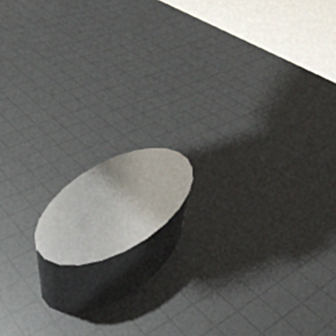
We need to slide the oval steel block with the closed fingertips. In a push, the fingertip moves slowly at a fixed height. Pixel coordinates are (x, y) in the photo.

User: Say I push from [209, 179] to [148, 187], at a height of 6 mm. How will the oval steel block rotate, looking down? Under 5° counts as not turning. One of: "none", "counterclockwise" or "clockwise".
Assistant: counterclockwise
